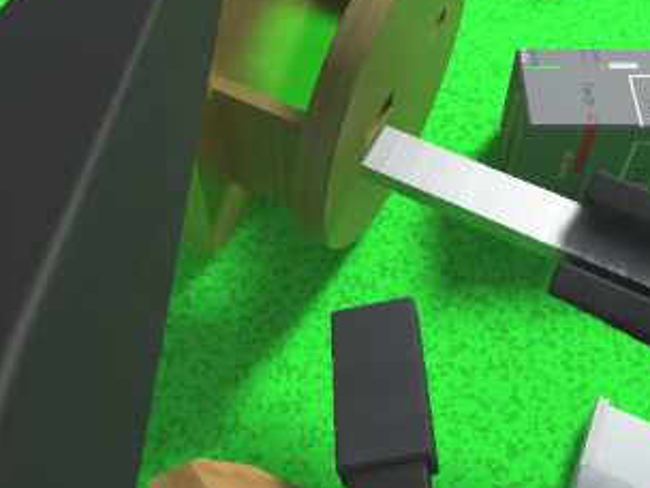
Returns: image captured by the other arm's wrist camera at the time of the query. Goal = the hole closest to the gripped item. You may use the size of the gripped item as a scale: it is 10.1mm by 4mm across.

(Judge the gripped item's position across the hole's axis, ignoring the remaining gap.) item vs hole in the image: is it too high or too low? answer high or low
low
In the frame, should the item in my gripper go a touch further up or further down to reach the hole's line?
up
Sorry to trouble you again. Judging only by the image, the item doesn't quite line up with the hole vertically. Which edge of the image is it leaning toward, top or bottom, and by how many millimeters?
Bottom, 6.1 mm
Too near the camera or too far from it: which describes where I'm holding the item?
Too near the camera.
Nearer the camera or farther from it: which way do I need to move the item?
Farther from it.
